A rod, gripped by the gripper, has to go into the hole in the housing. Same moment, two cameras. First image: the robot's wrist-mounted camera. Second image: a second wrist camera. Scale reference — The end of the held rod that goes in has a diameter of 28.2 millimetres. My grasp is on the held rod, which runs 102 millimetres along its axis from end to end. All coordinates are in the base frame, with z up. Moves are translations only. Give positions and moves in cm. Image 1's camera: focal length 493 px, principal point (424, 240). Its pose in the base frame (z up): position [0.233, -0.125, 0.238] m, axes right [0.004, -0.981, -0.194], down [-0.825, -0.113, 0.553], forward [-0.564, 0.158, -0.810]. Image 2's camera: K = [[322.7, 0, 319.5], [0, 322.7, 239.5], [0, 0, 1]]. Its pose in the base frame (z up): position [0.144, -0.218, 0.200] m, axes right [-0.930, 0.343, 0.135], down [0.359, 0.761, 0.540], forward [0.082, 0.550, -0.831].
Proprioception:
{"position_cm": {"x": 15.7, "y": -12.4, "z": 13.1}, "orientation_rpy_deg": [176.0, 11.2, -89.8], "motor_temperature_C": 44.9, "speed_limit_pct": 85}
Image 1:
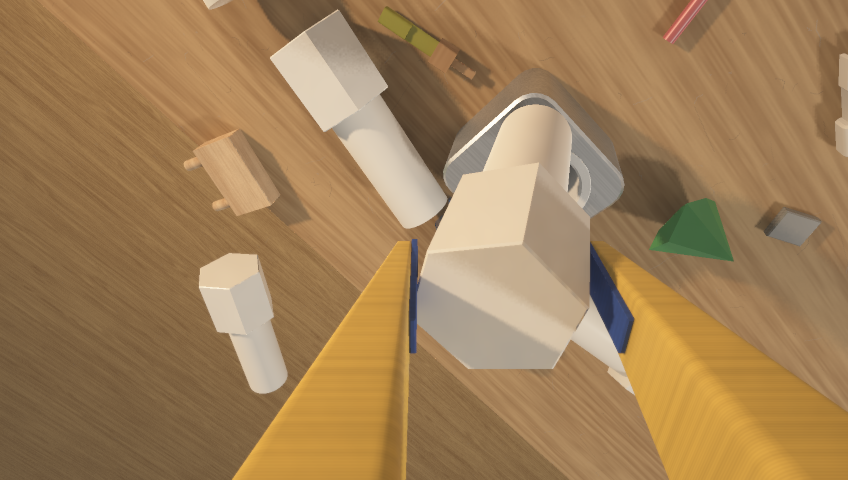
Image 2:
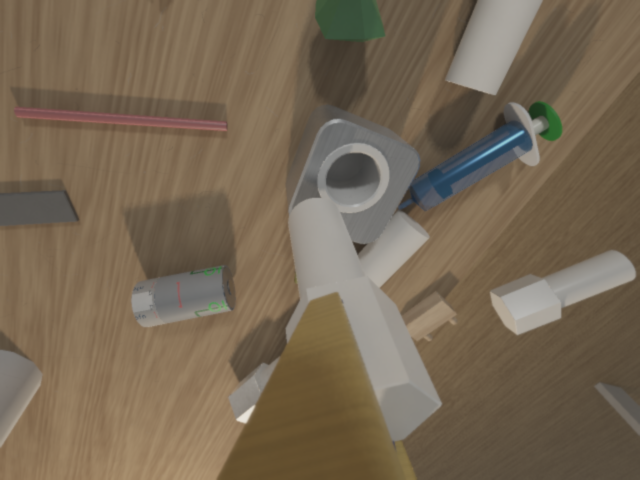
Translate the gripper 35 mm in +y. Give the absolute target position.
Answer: {"x": 15.7, "y": -8.9, "z": 13.1}
